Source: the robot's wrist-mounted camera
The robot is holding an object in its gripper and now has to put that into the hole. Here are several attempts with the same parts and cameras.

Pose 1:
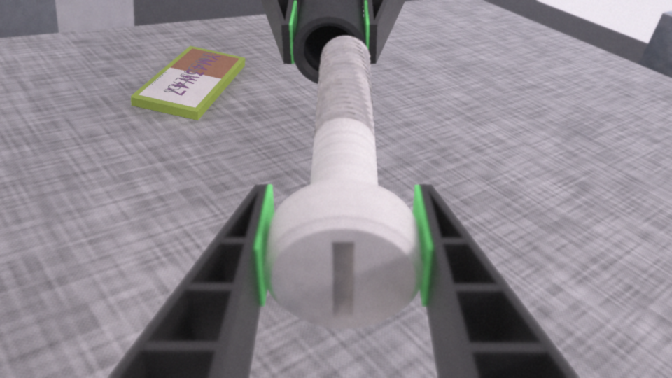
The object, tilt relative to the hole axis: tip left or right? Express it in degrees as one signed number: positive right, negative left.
0.3
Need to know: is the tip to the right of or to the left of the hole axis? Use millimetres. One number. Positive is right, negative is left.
6.5
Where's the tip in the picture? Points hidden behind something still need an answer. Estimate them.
[345, 58]
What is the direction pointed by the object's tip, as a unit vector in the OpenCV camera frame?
[0.02, -0.61, 0.79]

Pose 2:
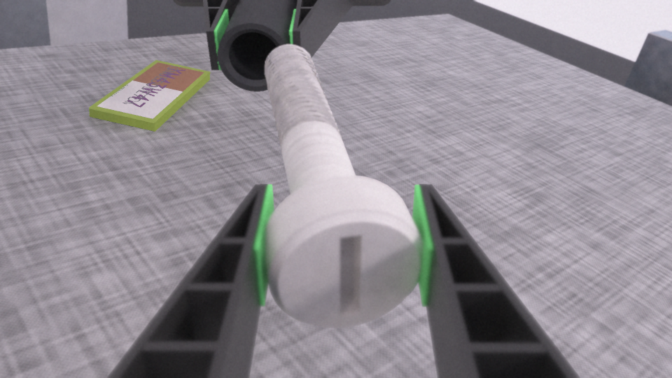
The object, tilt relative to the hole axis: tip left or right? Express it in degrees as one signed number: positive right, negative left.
-10.9
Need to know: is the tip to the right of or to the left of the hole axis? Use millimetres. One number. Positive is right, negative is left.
14.5
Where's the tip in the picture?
[288, 66]
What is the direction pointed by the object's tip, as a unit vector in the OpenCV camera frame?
[-0.18, -0.58, 0.79]

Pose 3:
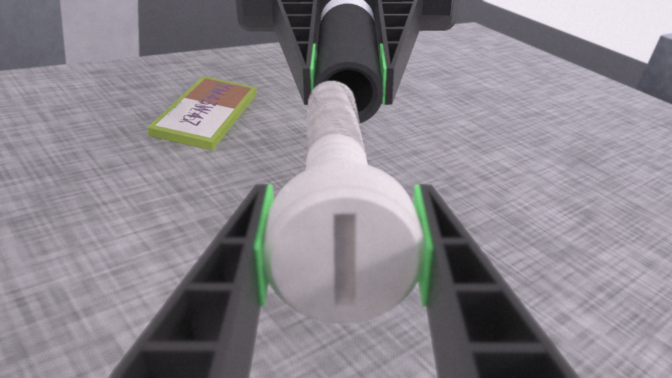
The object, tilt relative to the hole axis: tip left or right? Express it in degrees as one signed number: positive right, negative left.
-2.5
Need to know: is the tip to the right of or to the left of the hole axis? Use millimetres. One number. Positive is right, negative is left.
-7.2
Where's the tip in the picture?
[331, 103]
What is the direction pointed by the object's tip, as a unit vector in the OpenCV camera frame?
[-0.03, -0.44, 0.90]

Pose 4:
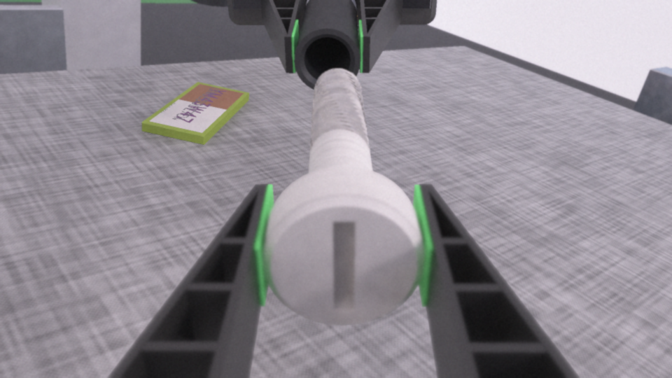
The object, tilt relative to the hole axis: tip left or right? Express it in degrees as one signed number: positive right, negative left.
-1.1
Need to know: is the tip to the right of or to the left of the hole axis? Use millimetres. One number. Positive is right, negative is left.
5.1
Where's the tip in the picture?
[337, 90]
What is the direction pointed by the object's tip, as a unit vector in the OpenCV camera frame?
[-0.01, -0.49, 0.87]

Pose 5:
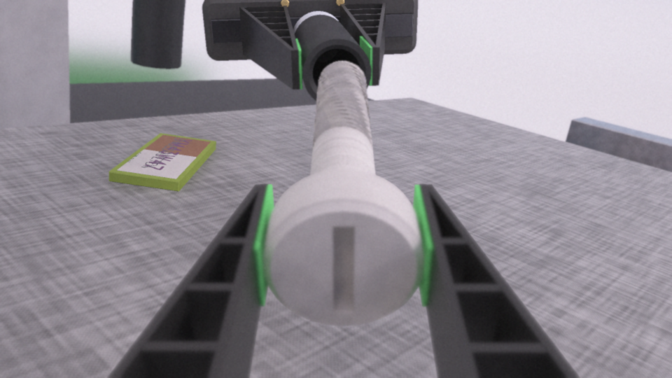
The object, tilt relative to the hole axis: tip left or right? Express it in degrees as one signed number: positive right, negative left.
7.3
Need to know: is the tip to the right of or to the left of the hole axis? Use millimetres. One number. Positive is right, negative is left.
0.0
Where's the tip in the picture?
[342, 83]
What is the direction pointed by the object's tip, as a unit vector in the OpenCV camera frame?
[0.01, -0.52, 0.86]

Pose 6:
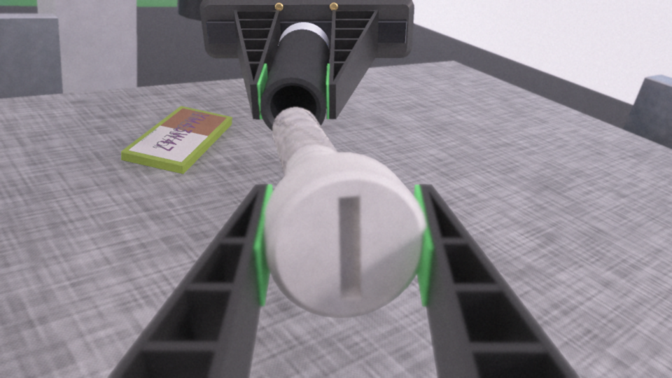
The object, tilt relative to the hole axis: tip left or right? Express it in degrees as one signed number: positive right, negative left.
-7.8
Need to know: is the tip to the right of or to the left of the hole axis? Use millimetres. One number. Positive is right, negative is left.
2.4
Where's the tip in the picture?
[295, 129]
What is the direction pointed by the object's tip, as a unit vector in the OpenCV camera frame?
[-0.17, -0.32, 0.93]

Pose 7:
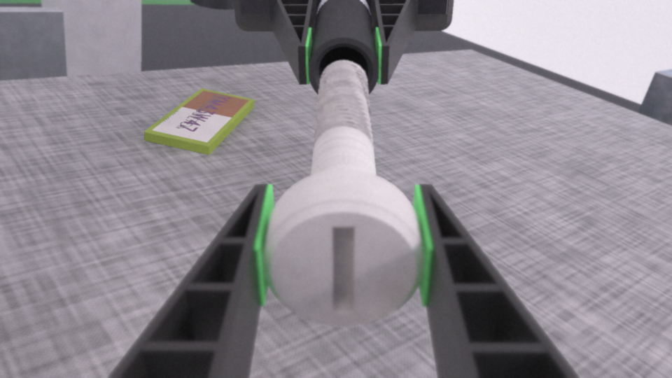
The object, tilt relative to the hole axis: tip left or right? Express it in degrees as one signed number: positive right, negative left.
0.0
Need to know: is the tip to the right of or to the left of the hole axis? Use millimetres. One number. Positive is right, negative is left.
0.0
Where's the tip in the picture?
[343, 82]
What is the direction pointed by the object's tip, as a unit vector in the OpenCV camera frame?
[0.01, -0.52, 0.85]

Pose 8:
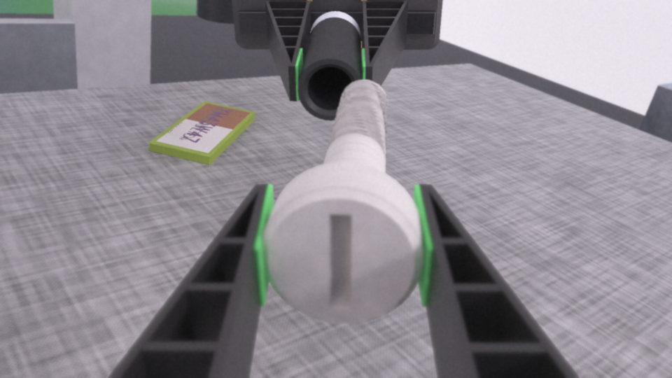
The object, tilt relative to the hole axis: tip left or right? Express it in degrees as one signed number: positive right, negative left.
3.6
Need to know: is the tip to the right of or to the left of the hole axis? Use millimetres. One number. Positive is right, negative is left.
15.0
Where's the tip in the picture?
[364, 101]
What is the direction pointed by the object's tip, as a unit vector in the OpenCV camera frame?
[0.09, -0.44, 0.89]
